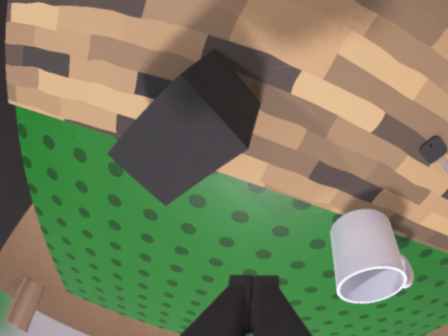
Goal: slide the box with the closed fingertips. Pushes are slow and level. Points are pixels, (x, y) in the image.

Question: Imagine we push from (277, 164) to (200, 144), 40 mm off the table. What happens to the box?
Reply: It slides, and turns clockwise by about 30° (seen from above).
